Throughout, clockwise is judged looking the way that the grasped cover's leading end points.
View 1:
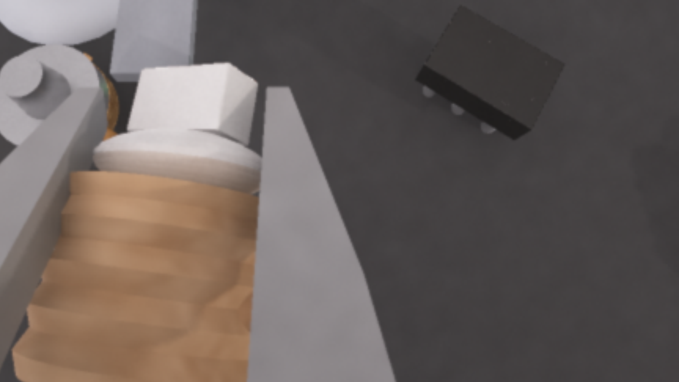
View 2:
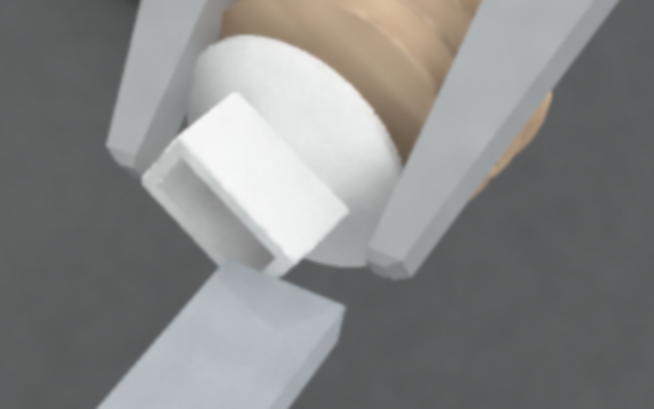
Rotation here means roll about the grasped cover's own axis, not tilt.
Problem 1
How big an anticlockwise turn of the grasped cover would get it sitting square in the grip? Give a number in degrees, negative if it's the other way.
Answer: -27.7

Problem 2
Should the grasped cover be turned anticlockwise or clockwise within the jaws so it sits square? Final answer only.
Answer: clockwise
